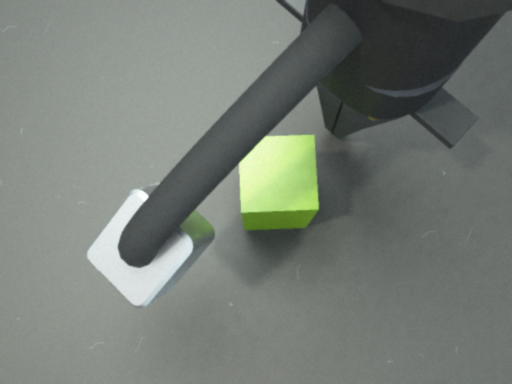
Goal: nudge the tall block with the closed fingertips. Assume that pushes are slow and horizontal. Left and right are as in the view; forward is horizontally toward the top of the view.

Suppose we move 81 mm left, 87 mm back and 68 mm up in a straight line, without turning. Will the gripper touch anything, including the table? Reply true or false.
true
